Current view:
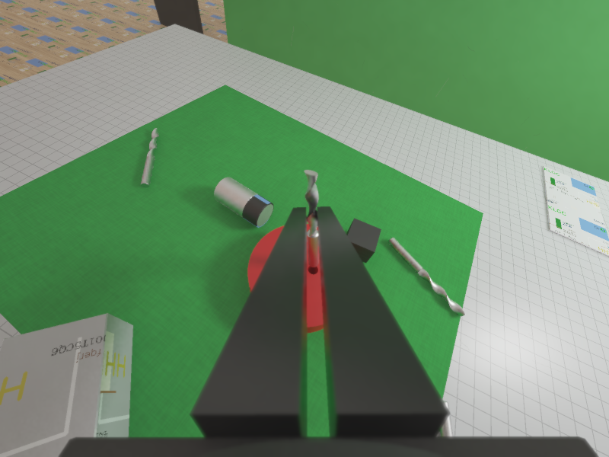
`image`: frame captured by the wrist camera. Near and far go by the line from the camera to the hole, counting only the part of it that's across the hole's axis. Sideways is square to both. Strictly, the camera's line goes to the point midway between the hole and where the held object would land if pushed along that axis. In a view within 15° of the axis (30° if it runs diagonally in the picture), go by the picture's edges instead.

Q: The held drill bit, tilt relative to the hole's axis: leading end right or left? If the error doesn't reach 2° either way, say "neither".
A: Right
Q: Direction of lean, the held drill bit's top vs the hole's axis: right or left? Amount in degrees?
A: 11° left
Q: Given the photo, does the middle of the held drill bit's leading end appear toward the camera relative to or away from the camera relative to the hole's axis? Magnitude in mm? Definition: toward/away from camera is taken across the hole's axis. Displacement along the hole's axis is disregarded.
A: 3 mm away
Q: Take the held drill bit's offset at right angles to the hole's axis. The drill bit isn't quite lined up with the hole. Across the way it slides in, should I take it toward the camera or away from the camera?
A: toward
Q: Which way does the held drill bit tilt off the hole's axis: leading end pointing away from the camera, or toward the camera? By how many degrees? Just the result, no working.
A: 1° toward
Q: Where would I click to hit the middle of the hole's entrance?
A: (313, 269)
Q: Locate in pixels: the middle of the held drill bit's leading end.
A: (313, 263)
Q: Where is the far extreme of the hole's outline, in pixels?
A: (314, 265)
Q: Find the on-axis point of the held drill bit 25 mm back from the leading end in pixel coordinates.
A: (313, 244)
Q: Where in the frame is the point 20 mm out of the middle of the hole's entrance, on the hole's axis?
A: (317, 257)
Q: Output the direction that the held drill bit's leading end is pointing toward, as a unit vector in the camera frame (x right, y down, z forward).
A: [0.04, 0.63, 0.78]
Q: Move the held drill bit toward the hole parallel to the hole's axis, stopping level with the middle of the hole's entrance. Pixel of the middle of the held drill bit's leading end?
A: (312, 266)
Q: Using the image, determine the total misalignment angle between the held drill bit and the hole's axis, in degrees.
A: 11
